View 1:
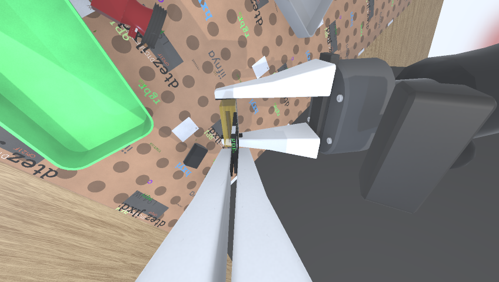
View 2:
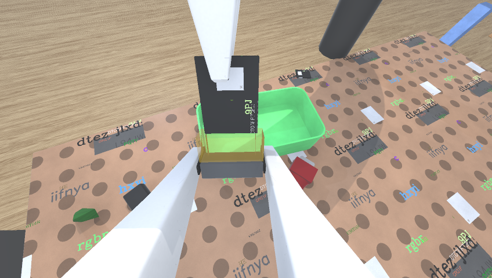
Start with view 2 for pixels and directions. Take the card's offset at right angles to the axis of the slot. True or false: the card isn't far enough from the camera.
True
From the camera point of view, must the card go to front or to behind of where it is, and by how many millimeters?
To behind, 5.1 mm
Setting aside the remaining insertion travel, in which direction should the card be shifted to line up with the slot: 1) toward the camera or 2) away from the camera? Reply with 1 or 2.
2
